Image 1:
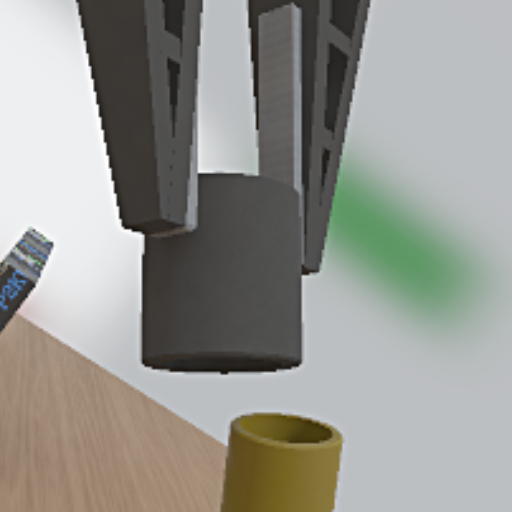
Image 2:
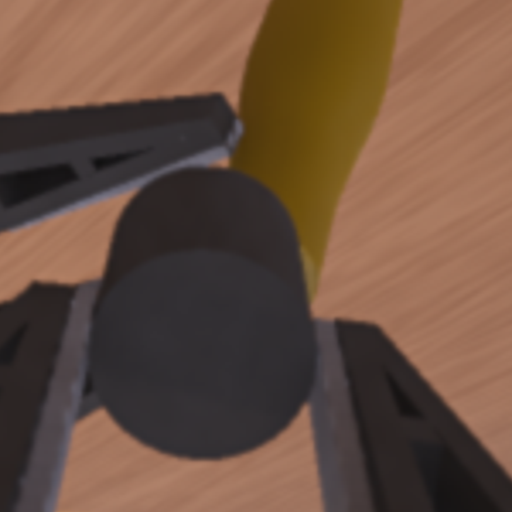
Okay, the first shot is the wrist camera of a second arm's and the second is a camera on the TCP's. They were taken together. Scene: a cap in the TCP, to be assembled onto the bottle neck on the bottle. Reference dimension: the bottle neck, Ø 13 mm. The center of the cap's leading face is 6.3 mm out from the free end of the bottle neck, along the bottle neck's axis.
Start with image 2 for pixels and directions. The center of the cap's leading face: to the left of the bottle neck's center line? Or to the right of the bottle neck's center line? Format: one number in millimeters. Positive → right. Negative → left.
-5
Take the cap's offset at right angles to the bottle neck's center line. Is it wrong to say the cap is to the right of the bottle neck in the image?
Yes
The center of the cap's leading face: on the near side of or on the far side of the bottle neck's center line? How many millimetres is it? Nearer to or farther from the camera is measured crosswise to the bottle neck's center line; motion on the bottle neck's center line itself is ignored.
near side, 6 mm
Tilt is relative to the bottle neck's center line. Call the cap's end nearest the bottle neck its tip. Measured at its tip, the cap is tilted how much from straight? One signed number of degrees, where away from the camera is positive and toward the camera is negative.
+18°
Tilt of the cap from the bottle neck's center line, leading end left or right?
left
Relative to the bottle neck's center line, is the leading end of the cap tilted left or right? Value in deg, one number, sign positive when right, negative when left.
-8
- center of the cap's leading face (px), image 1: (221, 365)
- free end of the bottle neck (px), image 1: (286, 428)
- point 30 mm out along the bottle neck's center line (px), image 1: (319, 161)
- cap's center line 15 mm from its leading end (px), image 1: (222, 236)
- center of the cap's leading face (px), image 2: (204, 253)
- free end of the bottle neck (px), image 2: (255, 276)
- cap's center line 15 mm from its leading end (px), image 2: (202, 330)
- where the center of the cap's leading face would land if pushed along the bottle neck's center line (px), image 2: (219, 214)
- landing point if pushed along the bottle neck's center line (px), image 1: (216, 419)
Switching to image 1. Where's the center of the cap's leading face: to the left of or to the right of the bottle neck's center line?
left
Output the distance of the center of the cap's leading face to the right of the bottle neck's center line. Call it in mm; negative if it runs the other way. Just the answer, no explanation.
-8
